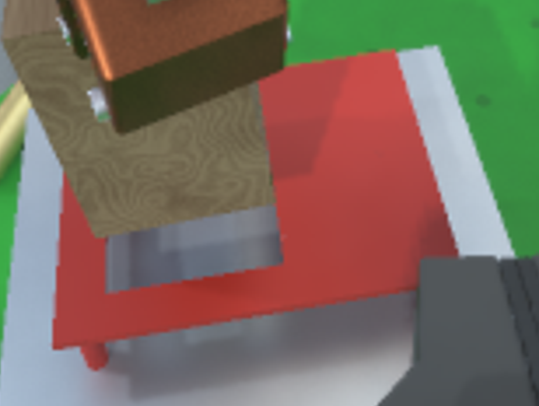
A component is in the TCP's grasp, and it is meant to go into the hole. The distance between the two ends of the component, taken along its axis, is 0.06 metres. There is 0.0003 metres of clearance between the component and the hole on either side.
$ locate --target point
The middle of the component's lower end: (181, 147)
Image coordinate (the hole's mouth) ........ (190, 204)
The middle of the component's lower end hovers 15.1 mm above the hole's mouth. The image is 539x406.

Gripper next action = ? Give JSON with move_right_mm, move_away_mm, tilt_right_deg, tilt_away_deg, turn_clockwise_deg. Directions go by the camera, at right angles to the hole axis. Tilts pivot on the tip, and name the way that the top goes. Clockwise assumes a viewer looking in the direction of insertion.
{"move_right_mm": -1.0, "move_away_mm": -3.8, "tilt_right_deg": 3, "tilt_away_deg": 2, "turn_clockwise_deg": 0}
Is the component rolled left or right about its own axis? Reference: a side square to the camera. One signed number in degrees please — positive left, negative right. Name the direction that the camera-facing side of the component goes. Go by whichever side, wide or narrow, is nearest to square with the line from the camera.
+11
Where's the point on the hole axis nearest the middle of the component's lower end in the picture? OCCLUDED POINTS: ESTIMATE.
(180, 161)
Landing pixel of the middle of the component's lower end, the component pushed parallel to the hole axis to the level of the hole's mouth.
(191, 190)
